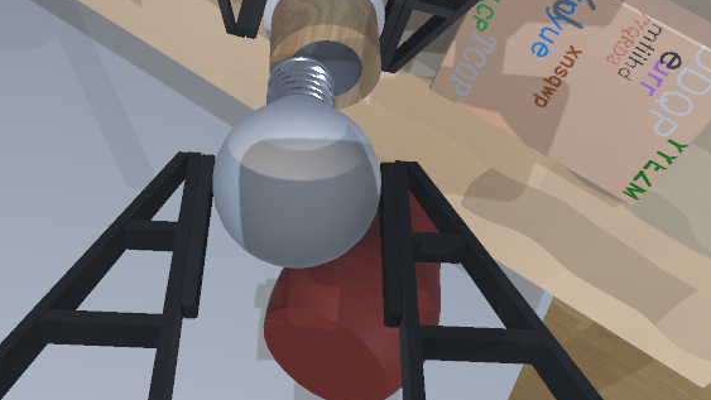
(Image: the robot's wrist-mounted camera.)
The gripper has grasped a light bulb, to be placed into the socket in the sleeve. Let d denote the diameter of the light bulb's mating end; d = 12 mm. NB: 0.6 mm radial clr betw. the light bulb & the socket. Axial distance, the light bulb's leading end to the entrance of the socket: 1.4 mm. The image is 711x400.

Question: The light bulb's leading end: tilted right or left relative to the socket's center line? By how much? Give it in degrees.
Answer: Right, 1°

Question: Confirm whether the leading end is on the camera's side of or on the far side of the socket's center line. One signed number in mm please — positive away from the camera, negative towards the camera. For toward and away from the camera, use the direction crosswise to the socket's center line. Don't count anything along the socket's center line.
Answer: +1.8

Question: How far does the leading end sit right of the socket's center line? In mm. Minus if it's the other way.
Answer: -4.3

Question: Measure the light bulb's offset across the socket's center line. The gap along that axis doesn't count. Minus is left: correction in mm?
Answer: 4.3 mm

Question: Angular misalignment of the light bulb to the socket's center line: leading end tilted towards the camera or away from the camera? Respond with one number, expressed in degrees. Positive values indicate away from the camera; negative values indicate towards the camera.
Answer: +7

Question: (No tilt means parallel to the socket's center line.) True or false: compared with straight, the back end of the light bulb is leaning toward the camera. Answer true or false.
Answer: true

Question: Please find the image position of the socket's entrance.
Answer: (325, 70)

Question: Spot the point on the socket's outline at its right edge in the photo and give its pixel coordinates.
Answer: (362, 69)

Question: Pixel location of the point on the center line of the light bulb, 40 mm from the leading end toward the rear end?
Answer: (294, 242)

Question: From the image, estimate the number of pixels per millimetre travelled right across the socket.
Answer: 5.6

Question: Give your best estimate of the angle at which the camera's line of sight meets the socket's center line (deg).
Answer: 40°

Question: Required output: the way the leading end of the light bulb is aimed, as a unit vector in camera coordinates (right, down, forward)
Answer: [0.03, -0.69, 0.72]

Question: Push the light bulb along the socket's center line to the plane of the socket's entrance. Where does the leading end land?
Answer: (301, 78)

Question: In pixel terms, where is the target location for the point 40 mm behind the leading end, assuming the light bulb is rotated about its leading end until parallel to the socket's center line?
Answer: (300, 264)
